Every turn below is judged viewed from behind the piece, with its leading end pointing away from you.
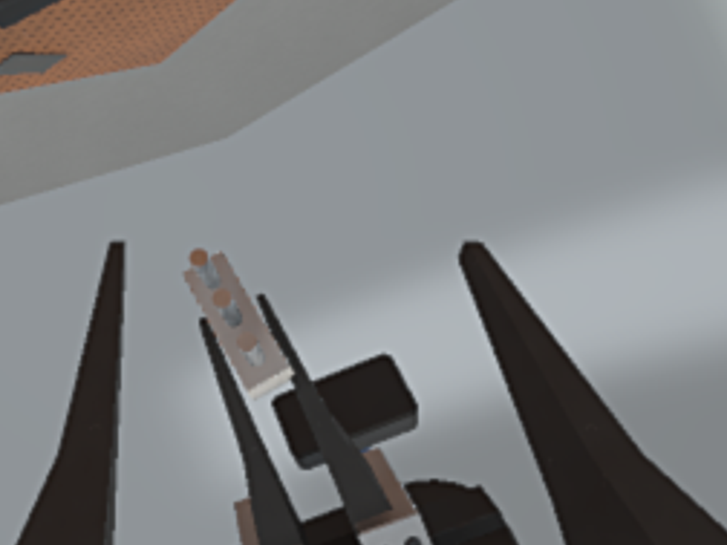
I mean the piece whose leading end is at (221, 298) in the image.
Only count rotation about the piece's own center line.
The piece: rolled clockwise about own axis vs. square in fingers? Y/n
Yes
